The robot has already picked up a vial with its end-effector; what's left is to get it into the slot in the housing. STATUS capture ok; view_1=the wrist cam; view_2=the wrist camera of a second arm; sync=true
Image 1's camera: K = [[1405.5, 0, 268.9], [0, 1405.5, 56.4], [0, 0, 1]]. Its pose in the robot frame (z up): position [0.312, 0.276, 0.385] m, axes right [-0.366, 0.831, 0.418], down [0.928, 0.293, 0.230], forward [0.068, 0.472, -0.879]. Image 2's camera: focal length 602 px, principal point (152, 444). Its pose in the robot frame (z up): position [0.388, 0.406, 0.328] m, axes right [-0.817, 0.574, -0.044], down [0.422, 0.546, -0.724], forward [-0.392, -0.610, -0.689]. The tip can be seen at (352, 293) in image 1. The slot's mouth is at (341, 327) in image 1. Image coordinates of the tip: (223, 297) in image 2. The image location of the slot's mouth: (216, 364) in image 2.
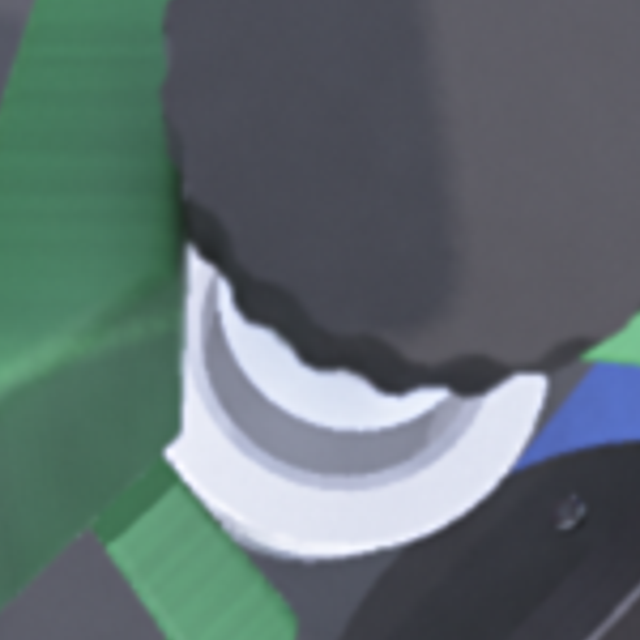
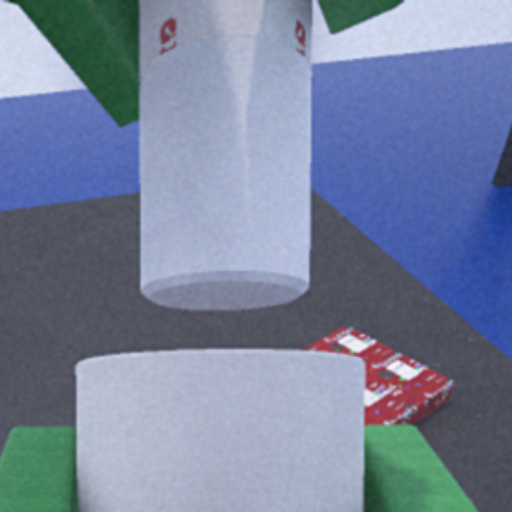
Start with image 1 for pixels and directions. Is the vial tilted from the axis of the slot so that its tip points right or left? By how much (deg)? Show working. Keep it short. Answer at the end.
Tip at (352, 293)
50 mm back along its center line: (433, 120)
If it were straight, that would be at (431, 119)
The difference has a component of 1.9 px right
At about 17.94 px/mm, that's 1.9 / 17.94 = 0.1 mm
Its back end leans asin(0.1 / 50) = 0° that way
Final answer: 0 degrees
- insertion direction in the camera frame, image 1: [-0.03, 0.35, 0.94]
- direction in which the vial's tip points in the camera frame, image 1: [-0.03, 0.35, 0.94]
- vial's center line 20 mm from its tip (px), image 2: (224, 154)
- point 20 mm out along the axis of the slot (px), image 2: (217, 221)
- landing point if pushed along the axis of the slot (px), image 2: (223, 365)
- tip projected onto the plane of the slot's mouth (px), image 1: (343, 313)
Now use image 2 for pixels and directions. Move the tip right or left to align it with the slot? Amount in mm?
0.9 mm left
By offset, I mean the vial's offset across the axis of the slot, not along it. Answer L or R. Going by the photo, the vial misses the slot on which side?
R
